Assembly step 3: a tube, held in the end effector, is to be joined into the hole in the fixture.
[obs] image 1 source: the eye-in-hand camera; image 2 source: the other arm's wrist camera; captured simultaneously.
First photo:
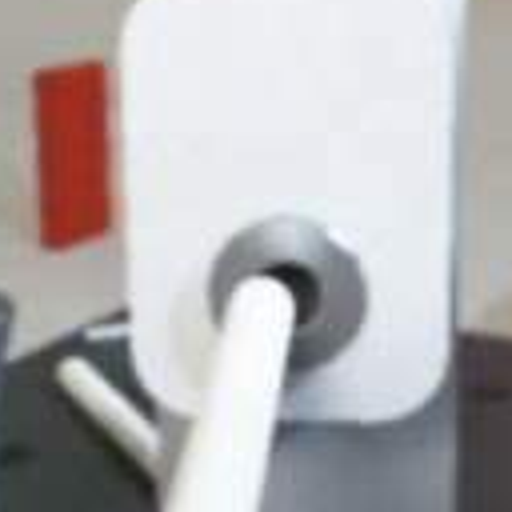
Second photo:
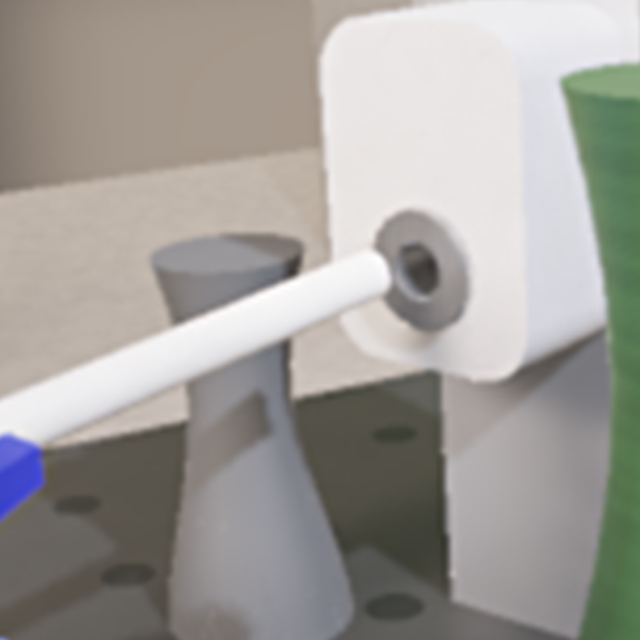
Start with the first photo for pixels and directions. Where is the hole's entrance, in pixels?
[287, 297]

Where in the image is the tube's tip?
[260, 309]

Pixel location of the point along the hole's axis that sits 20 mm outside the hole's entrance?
[275, 345]

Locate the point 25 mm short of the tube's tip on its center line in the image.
[242, 384]

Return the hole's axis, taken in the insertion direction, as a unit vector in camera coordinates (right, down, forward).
[0.03, -0.22, 0.98]

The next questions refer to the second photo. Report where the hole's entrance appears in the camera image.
[416, 271]

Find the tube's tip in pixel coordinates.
[370, 275]

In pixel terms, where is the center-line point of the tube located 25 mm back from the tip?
[268, 318]

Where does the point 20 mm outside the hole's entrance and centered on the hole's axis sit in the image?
[339, 299]

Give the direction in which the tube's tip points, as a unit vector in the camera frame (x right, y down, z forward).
[0.58, -0.25, 0.78]

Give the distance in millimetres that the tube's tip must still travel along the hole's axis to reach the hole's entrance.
9 mm

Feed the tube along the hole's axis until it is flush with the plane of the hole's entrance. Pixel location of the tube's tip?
[404, 263]

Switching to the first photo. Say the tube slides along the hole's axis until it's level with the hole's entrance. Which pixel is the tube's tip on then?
[267, 289]

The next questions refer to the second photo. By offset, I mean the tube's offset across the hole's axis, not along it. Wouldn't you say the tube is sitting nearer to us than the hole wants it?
No

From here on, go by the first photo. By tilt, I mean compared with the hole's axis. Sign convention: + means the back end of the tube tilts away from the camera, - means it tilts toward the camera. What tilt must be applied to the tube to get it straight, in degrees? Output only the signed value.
-2

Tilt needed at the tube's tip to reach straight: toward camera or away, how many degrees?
Away, 2°
